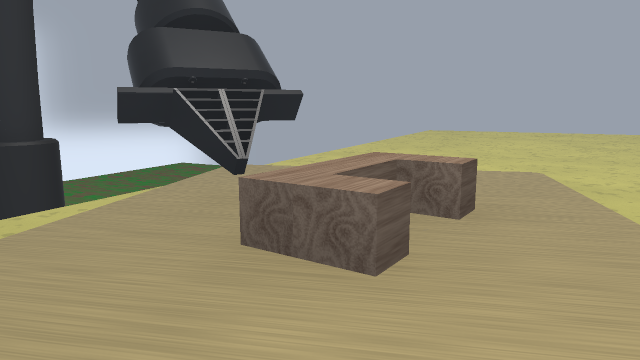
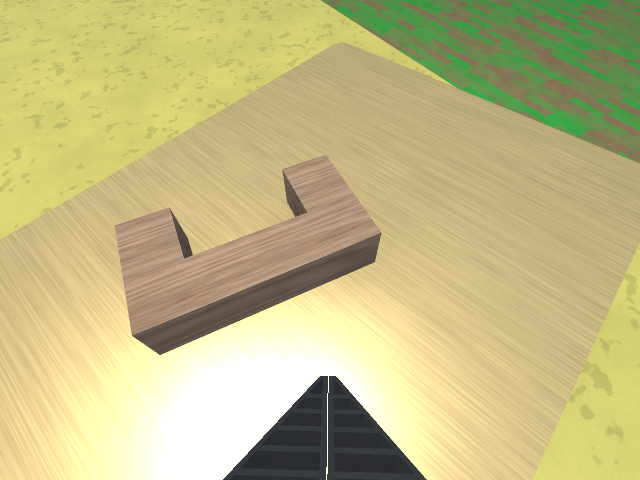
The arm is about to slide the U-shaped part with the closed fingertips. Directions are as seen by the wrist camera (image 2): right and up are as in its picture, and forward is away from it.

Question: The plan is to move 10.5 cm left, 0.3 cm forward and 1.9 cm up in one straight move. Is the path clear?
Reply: Yes

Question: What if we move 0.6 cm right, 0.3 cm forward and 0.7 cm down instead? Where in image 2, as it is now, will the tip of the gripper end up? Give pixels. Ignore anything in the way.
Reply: [343, 402]

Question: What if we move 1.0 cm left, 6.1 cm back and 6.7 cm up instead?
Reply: [288, 208]

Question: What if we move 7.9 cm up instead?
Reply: [328, 191]
